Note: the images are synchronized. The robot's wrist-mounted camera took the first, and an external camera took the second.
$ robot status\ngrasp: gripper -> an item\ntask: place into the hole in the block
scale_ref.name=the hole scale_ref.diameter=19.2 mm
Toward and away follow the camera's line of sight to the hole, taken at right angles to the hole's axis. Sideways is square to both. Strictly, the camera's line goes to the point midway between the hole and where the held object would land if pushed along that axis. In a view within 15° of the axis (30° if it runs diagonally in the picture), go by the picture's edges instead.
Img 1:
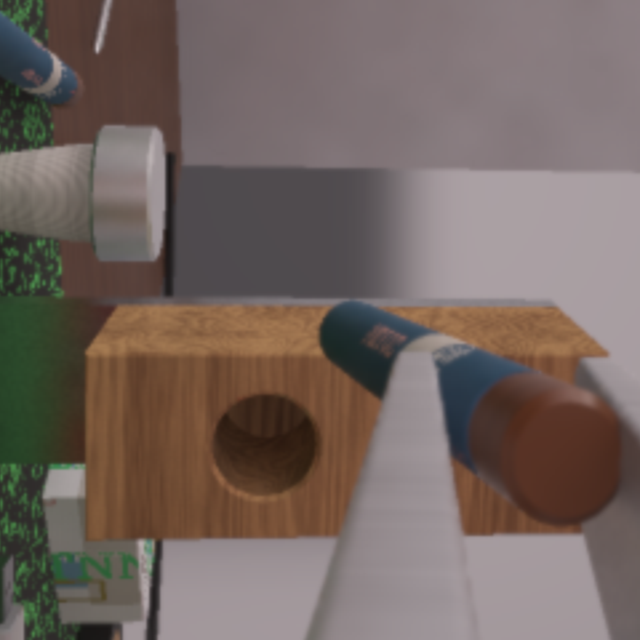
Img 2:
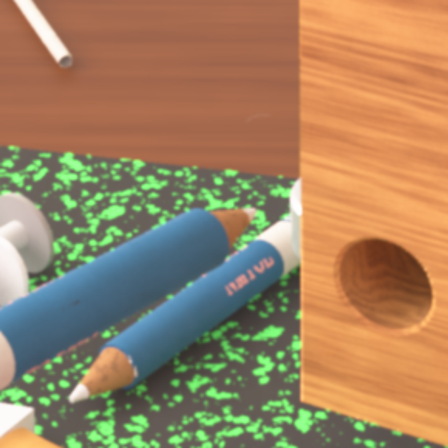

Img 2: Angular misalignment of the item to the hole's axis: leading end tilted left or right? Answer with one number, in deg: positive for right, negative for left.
10

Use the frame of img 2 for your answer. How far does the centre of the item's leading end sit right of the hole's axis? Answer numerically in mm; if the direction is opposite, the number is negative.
-26.7

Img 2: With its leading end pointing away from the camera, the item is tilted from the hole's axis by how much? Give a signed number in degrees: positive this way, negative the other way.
1
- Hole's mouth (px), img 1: [264, 446]
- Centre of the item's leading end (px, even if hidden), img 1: [337, 325]
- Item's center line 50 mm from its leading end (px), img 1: [400, 362]
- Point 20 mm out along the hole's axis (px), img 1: [262, 487]
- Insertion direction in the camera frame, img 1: [-0.09, -0.08, 0.99]
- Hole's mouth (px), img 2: [383, 286]
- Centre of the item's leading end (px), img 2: [254, 211]
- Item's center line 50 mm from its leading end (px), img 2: [69, 311]
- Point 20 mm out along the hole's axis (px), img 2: [334, 343]
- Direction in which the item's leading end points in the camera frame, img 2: [0.52, -0.28, 0.81]
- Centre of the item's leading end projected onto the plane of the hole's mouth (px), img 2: [269, 197]
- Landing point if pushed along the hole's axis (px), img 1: [335, 319]
